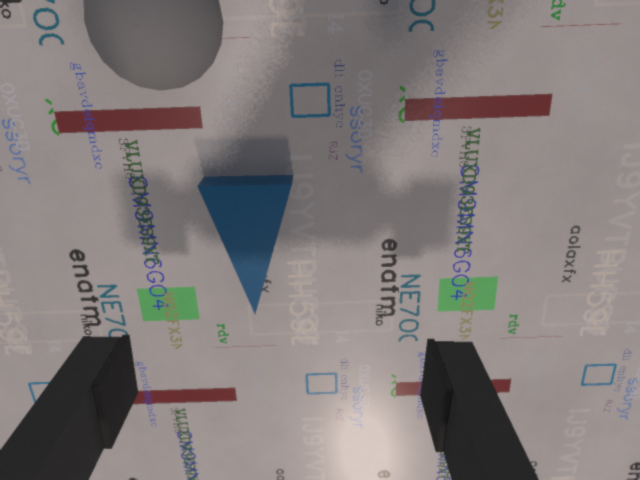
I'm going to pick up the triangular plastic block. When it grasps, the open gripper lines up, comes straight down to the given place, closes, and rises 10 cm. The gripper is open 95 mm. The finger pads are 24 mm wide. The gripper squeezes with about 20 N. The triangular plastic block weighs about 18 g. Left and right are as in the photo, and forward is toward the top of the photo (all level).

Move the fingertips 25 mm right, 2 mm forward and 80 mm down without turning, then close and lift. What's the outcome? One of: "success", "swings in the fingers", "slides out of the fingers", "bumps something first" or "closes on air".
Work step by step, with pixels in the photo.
Open fingertips: [242, 254] and [443, 257]
Their height above the table: 9 mm
Way in: a finger hits the triangular plastic block at [237, 275].
Answer: bumps something first

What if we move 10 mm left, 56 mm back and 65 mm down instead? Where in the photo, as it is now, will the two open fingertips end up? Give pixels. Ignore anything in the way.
[173, 376] and [367, 378]

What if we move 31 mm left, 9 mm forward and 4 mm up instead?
[26, 348] and [330, 352]

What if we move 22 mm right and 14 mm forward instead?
[198, 326] and [496, 331]

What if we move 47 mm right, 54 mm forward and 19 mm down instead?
[275, 188] and [569, 194]
